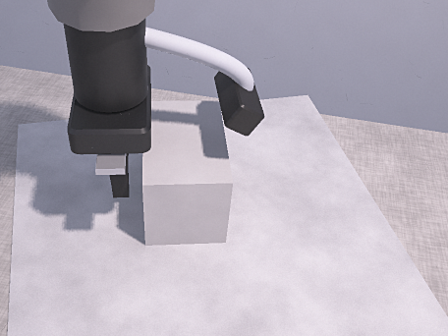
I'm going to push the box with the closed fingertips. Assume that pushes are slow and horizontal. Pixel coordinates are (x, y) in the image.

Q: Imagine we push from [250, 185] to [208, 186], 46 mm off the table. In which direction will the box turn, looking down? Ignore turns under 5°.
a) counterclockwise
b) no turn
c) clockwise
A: c

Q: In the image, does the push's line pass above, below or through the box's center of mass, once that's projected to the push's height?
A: Below it

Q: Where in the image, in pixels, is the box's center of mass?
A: [183, 170]
